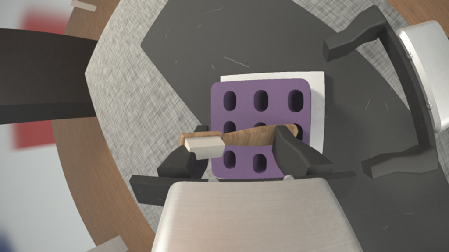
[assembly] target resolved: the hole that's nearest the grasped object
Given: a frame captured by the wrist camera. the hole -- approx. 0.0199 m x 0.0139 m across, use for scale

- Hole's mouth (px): (294, 134)
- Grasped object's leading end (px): (294, 132)
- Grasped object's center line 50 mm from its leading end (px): (246, 137)
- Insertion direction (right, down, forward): [0.47, -0.08, 0.88]

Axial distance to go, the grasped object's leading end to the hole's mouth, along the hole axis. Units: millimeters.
Unclear when looking along the axis: roughly 0 to 14 mm. A look from the side would settle it.
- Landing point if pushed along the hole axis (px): (294, 132)
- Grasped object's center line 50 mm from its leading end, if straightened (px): (285, 142)

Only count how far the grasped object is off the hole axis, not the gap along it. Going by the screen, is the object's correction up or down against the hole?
The correction is down on the screen.

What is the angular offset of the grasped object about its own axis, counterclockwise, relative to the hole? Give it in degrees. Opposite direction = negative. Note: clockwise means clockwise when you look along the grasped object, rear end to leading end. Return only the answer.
-27

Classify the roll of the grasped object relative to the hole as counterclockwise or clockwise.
Clockwise

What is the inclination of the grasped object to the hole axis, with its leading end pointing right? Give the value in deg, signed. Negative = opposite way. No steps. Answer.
+34

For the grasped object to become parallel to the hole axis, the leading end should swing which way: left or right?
Left

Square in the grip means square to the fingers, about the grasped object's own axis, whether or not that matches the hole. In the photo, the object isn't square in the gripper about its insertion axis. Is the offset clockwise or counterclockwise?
Clockwise

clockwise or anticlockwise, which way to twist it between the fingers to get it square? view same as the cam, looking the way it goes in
anticlockwise

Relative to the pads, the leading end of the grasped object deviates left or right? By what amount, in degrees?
Right, 62°
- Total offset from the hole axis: 2 mm
